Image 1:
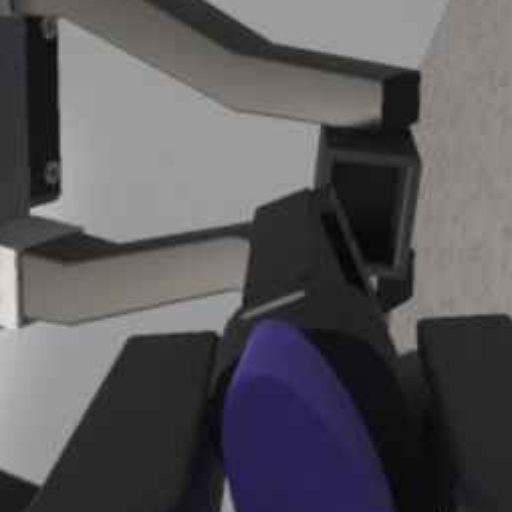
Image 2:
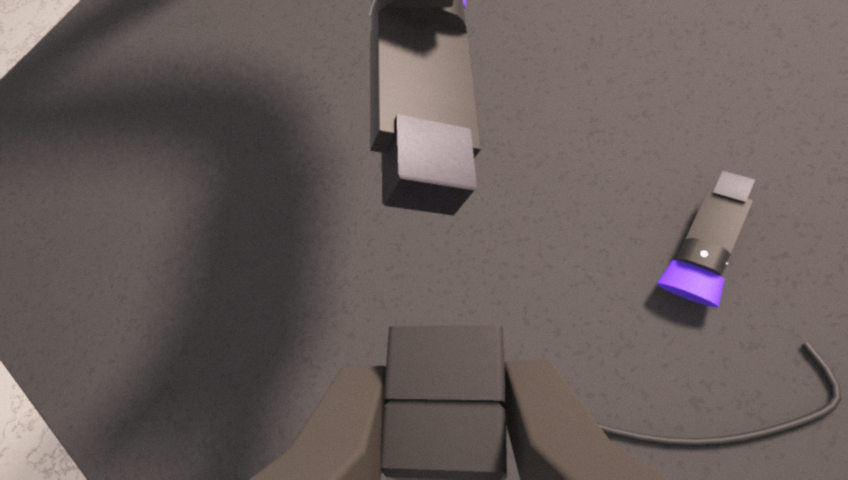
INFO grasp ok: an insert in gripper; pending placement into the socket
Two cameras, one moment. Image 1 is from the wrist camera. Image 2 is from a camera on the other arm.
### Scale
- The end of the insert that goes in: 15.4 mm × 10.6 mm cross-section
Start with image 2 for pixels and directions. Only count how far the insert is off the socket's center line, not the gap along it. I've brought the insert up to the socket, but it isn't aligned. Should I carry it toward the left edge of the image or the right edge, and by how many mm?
The right edge, 4.6 mm
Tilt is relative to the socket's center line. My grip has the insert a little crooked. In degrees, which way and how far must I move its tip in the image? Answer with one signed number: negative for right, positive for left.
5°
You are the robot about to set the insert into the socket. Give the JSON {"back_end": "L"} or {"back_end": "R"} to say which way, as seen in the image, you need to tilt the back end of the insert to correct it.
{"back_end": "R"}
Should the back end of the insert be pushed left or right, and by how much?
Right, 5°
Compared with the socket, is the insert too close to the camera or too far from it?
Too close
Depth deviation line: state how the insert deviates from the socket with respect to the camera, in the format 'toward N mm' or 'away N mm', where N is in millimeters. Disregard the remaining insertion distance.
toward 7.8 mm
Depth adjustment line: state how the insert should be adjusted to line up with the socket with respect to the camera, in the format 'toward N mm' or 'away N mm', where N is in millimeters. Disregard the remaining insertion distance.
away 7.8 mm
